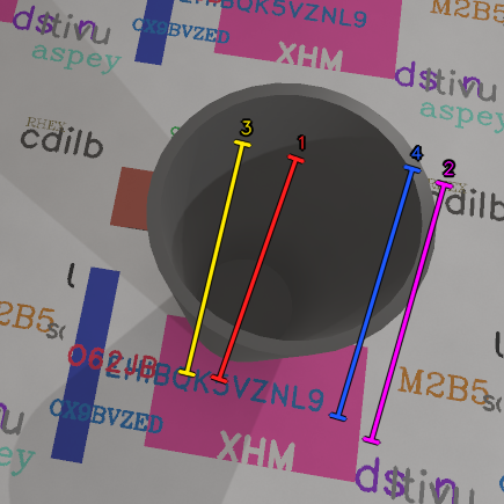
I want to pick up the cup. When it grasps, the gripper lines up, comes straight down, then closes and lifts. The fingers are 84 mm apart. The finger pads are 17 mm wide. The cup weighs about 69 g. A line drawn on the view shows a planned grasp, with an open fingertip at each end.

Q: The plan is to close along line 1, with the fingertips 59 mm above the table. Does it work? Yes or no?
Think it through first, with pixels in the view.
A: Open fingertips: (219, 379) and (296, 158)
Way in: clear.
The fingers overlap it by 49 mm from their tips.
Width at the pads: 68 mm
Once gripped, the pads press on it head-on.
Weight: about 69 g
Center of mass: (259, 274), 1 mm horizontally from the middle of where it's gripped
The pads can hold that.
Answer: Yes
